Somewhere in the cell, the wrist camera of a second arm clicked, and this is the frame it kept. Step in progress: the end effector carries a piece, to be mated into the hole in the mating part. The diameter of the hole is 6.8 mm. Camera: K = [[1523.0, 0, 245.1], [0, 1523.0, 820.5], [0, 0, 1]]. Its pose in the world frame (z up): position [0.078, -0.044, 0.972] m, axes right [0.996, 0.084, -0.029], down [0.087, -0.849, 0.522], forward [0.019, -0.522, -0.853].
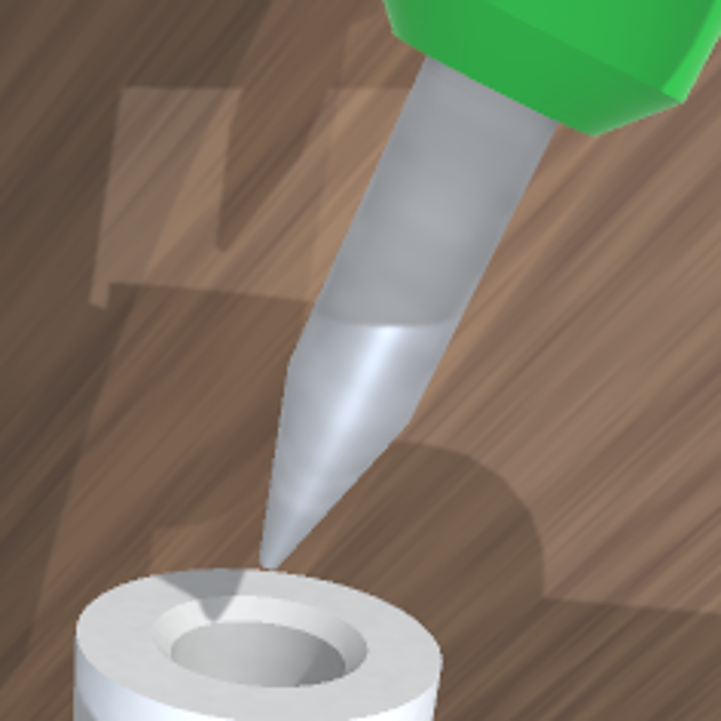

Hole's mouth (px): [259, 638]
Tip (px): [267, 565]
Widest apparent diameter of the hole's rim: 176 px
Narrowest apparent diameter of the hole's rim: 72 px
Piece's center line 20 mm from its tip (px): [524, 21]
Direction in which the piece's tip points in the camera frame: [-0.40, 0.78, 0.49]
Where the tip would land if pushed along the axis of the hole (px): [260, 631]
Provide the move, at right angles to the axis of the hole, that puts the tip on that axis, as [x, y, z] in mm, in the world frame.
[0.0, 0.0, 0.7]
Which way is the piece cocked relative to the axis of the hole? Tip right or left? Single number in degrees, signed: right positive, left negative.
-19
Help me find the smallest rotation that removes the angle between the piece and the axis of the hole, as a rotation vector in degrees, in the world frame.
[0, 0, 19]
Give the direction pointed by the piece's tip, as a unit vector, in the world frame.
[-0.32, -0.95, 0.00]
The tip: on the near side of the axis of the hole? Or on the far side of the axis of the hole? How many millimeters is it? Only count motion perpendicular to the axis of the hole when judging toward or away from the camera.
Far side, 0.7 mm
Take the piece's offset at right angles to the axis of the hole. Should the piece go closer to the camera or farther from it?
Closer
